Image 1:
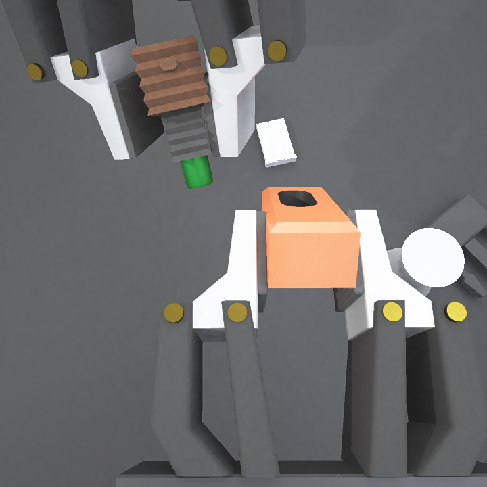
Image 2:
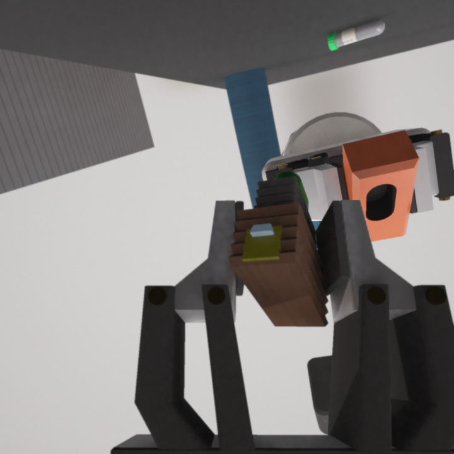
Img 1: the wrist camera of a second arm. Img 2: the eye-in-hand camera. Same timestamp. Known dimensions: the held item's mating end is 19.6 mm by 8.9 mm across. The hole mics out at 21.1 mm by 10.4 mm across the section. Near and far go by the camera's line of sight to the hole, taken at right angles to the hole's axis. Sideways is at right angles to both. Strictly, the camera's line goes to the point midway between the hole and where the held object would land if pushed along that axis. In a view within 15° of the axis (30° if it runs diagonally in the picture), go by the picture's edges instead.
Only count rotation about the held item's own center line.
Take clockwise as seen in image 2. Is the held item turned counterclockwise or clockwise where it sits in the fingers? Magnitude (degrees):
22° counterclockwise
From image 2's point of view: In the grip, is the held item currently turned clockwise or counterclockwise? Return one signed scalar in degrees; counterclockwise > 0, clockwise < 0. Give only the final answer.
+22
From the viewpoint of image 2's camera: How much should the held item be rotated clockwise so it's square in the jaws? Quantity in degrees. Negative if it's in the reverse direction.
+22
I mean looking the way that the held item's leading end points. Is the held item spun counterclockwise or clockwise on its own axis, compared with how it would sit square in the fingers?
counterclockwise
